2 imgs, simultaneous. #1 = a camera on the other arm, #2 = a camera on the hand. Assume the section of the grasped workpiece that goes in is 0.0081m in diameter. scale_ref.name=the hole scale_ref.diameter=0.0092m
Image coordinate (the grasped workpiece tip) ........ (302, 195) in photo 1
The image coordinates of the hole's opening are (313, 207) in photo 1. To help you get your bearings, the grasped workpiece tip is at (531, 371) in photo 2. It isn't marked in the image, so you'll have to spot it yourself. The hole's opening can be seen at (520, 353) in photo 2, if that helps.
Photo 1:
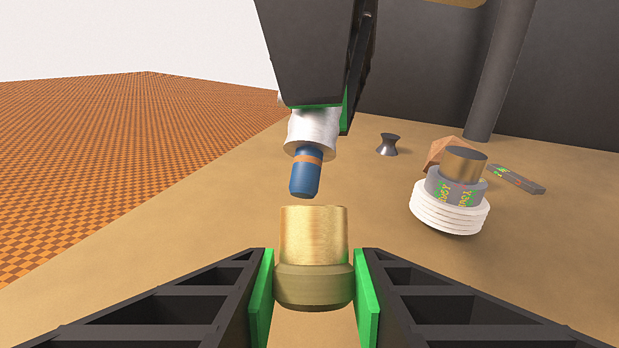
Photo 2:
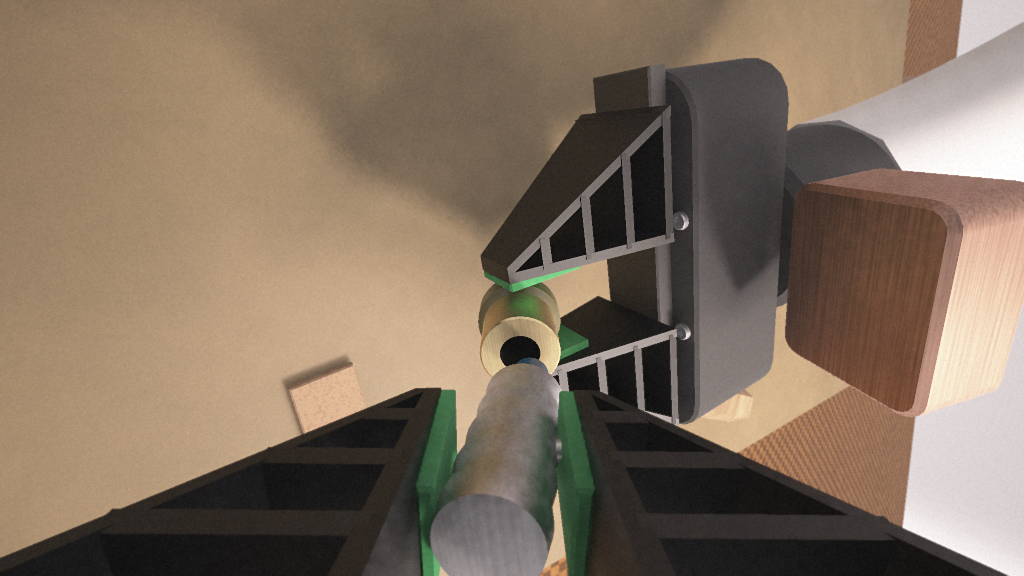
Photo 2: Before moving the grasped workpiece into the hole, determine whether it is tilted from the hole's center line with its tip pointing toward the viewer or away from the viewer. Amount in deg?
Away, 7.8°
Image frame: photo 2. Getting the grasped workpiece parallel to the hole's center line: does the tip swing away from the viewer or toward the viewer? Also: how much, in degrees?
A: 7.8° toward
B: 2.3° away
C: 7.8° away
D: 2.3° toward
A
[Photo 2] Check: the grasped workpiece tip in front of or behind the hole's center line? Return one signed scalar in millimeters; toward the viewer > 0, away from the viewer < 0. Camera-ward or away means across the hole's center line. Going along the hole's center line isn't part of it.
-2.9
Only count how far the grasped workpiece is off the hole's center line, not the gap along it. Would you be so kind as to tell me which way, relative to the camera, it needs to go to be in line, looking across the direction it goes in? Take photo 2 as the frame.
Toward the camera
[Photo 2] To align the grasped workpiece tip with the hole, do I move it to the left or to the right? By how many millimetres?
Left, 2.3 mm
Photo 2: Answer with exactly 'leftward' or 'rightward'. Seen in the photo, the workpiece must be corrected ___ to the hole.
leftward
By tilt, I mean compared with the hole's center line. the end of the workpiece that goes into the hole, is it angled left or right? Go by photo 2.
right
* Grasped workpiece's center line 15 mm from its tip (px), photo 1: (310, 146)
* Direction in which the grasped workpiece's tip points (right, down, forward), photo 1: [-0.15, 0.93, -0.34]
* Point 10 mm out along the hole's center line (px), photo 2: (520, 378)
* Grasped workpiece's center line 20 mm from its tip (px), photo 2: (519, 419)
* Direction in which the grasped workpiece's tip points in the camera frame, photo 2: [0.14, -0.23, 0.96]
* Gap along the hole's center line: 2.9 mm
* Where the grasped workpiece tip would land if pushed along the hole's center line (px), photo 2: (530, 364)
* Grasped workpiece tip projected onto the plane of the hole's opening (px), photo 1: (302, 206)
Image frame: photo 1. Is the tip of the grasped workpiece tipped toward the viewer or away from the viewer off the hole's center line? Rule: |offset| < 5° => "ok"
Toward
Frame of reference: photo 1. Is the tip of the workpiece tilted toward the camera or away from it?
toward
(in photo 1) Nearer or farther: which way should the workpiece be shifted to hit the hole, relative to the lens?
Farther
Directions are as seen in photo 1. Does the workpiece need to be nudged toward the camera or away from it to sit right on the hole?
Away from it
